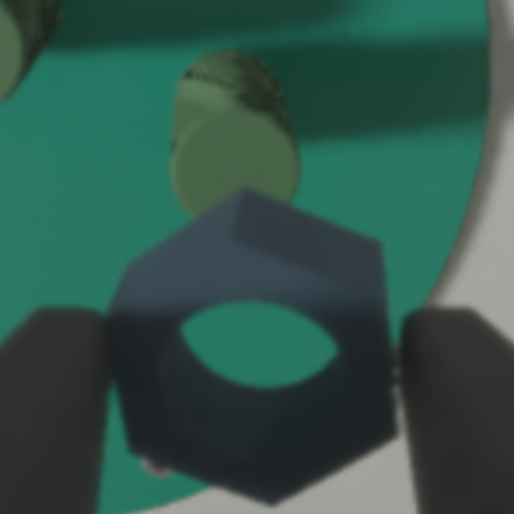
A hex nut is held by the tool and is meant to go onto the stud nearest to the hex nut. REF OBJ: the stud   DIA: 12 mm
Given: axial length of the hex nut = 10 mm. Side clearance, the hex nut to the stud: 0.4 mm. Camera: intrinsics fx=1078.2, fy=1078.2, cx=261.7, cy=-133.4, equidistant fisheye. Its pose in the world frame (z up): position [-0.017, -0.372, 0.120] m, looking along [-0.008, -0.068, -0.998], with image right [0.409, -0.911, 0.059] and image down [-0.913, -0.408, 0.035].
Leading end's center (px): (263, 316)
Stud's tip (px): (236, 171)
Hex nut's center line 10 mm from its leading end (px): (252, 382)
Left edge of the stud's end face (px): (171, 179)
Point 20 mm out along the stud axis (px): (246, 259)
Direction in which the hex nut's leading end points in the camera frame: [0.07, -0.07, 0.99]
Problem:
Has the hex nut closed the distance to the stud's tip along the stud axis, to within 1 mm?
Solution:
No
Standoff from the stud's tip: 15 mm
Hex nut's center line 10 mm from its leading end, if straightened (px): (272, 378)
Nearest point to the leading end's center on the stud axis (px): (243, 234)
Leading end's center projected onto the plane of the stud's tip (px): (253, 243)
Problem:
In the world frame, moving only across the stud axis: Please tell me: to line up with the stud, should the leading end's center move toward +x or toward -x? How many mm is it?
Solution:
6 mm +x
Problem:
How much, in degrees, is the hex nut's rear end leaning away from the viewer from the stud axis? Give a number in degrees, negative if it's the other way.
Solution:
1.1
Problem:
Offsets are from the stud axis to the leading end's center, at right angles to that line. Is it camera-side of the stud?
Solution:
No.
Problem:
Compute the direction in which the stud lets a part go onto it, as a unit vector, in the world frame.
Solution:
[0.00, 0.00, -1.00]
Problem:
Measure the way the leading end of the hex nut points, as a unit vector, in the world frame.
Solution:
[0.09, -0.11, -0.99]
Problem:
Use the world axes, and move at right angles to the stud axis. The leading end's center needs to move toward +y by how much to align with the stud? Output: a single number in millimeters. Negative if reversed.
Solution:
4
